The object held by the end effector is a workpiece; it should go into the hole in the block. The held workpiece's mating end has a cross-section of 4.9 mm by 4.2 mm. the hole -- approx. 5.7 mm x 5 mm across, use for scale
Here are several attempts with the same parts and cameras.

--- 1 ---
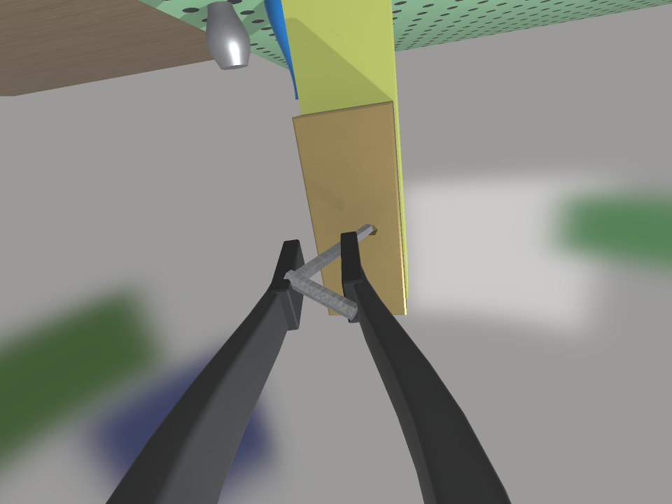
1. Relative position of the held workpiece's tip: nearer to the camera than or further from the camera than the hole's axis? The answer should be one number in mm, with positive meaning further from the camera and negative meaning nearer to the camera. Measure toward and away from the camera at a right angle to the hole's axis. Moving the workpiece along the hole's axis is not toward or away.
-2.5
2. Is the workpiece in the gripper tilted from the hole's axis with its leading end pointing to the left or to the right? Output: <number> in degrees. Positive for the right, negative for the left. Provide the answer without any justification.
17
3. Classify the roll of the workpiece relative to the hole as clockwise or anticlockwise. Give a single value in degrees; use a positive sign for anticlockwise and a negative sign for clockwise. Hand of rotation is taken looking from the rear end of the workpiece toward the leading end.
-22
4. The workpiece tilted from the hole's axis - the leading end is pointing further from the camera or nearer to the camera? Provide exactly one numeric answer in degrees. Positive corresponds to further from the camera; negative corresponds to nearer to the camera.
2
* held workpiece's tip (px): (368, 228)
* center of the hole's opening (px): (371, 230)

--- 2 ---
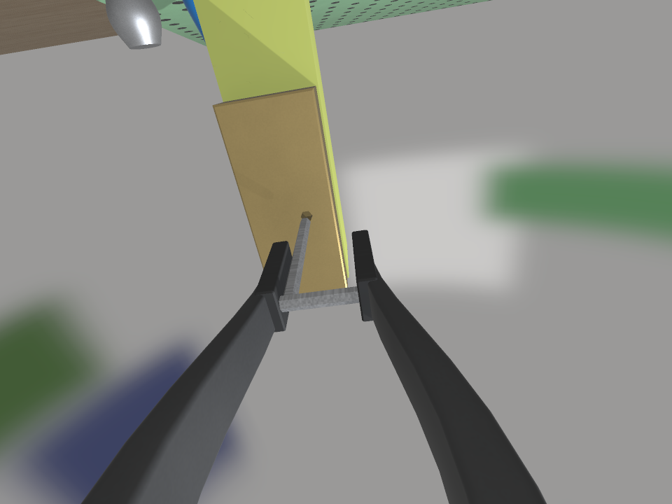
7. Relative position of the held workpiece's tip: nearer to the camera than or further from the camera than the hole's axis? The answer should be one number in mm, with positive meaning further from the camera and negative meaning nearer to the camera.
0.0
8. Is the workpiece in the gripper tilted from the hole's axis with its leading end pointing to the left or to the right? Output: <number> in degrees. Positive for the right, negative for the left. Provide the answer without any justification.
0
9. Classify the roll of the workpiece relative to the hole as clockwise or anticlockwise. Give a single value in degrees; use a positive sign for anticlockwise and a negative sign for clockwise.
0
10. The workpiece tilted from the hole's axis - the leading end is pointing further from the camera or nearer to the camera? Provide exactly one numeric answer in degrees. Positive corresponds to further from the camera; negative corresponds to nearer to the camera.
0
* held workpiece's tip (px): (305, 222)
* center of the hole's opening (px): (306, 216)

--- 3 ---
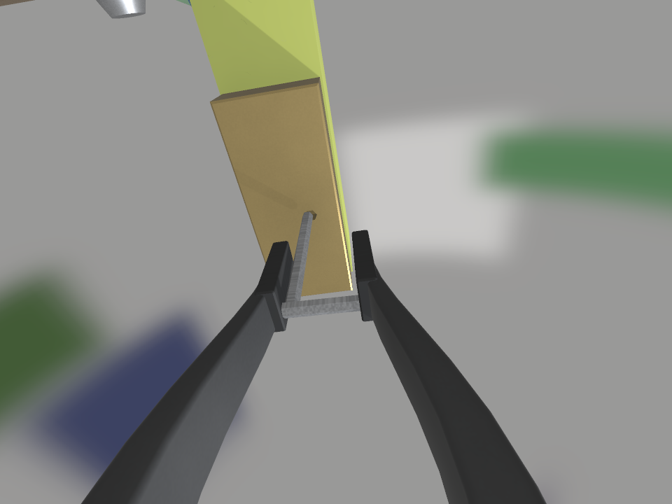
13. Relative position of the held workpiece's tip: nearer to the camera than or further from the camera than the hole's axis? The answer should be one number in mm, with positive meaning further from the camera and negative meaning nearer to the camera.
-1.0
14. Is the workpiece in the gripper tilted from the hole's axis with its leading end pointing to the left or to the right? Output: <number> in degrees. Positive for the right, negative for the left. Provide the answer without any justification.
2
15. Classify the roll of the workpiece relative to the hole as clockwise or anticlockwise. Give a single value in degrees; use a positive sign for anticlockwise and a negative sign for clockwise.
0
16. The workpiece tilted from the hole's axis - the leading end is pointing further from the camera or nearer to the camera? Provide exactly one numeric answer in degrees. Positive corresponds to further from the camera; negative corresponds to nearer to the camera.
-1
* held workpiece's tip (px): (307, 215)
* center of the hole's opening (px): (310, 215)
